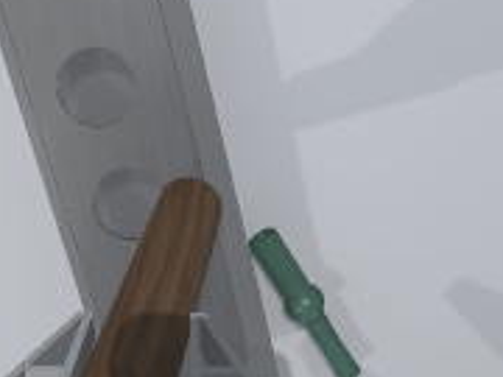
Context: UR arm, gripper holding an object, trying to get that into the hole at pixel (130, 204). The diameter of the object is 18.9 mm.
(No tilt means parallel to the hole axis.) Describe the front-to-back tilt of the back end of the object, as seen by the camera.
Leaning away from the camera
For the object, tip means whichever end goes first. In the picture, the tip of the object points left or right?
right
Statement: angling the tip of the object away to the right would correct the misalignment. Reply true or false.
false
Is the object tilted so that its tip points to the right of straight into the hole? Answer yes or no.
yes
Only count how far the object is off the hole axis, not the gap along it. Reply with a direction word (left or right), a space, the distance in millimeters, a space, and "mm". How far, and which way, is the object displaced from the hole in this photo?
right 18.1 mm
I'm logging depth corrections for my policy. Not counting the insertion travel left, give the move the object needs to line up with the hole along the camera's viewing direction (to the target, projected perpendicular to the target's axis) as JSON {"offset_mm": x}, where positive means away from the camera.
{"offset_mm": 6.5}
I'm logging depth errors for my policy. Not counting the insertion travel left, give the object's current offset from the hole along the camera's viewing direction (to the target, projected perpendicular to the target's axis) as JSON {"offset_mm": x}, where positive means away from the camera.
{"offset_mm": -6.5}
